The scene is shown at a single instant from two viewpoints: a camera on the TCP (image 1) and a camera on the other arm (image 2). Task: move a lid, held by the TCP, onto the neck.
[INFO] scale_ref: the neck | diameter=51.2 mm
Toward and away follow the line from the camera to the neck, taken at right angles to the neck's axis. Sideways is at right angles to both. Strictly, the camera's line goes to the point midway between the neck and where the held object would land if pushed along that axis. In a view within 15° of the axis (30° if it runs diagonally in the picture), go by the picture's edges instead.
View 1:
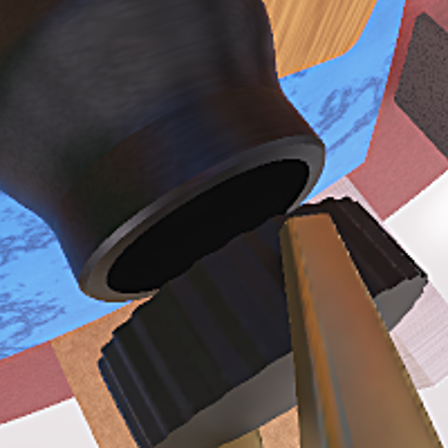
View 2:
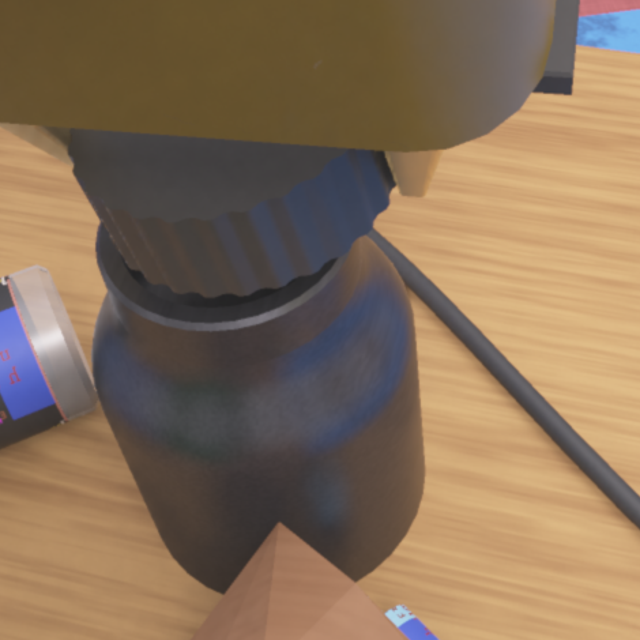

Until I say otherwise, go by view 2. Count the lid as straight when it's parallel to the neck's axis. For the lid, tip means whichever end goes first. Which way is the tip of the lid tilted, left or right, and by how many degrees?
Right, 8 degrees
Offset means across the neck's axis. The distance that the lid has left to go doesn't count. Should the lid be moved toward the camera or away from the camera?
away from the camera
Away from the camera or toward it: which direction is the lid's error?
Toward the camera.
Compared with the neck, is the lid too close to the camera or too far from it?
Too close
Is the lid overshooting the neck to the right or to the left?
right
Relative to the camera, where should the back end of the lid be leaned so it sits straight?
Toward the camera
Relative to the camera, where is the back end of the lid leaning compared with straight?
Away from the camera
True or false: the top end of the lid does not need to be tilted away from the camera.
True
